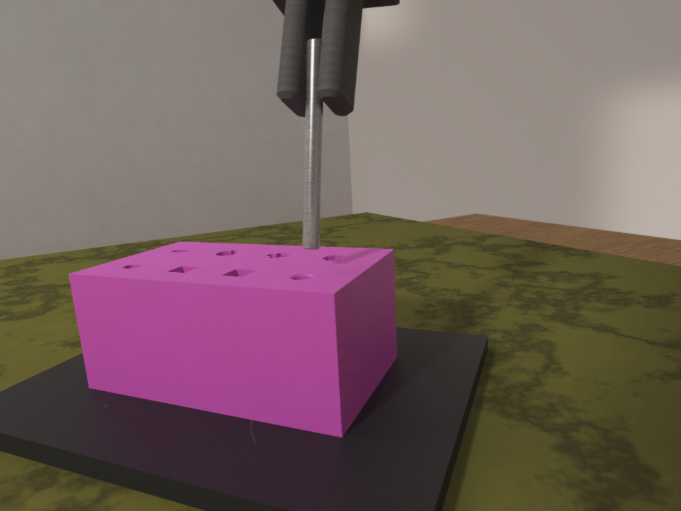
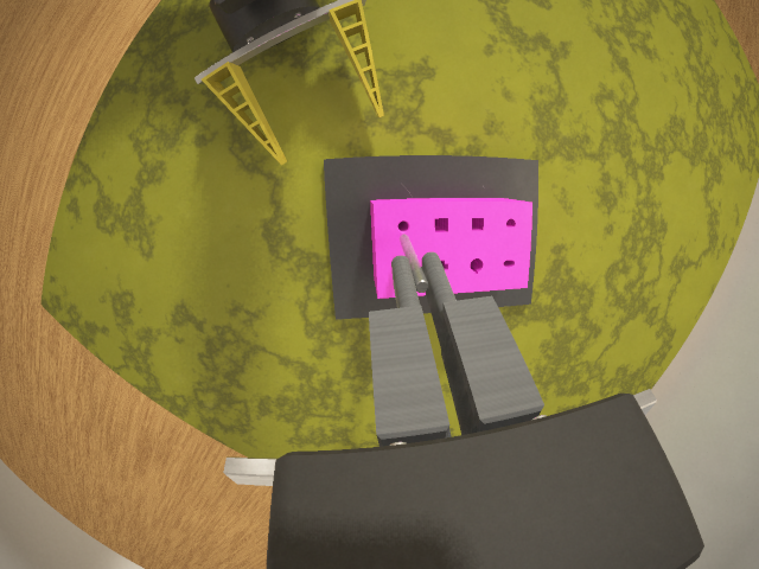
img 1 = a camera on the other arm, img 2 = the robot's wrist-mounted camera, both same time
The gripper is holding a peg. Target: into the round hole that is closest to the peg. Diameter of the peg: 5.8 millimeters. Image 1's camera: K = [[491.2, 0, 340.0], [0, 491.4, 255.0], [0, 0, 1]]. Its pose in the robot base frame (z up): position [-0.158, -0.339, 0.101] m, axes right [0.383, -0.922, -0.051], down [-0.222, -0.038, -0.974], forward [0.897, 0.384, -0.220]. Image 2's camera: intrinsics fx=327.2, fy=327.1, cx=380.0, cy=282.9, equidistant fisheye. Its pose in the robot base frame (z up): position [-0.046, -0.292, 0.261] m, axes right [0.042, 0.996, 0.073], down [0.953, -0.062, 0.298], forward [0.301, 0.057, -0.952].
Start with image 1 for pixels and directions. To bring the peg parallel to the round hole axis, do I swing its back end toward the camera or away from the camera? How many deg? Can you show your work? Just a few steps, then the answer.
If it were straight, the peg would be seen about 78° from end-on
It's seen about 84° from end-on
Its back end leans 84 - 78 = 6° away from the camera, so its tip points toward the camera
=> Toward, 6°
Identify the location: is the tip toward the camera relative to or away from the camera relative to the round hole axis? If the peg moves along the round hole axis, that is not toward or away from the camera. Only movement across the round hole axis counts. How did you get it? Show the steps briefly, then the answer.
Tip at [311, 249], round hole at [301, 276]
Gap along the axis ≈ 8.1 mm
Pushed straight in, it lands at [312, 272]
Its miss has a component of 3.8 px away from the camera
Scale that way ≈ 0.75 px/mm
Offset = 3.8 / 0.75 = 5.1 mm
=> Away
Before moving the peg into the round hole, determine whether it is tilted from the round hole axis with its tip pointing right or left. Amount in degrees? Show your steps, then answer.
Tip at [311, 249]
50 mm back along its center line: [314, 96]
If it were straight, that would be at [300, 94]
The difference has a component of 13.9 px right
At about 3.11 px/mm, that's 13.9 / 3.11 = 4.5 mm
Its back end leans asin(4.5 / 50) = 5° that way, so its tip points left
=> Left, 5°
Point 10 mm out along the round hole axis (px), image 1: [299, 247]
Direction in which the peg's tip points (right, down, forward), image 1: [-0.03, 0.99, 0.11]
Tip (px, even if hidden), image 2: [404, 238]
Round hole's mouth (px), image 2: [403, 226]
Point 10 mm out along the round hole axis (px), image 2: [405, 228]
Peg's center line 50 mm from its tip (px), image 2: [416, 270]
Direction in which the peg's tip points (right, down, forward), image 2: [-0.05, -0.42, 0.90]
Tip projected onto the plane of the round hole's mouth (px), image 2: [402, 236]
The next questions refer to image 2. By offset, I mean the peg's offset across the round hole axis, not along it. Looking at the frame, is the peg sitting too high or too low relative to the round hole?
Too low
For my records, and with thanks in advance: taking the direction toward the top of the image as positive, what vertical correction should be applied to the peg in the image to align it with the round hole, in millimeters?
+6.2 mm
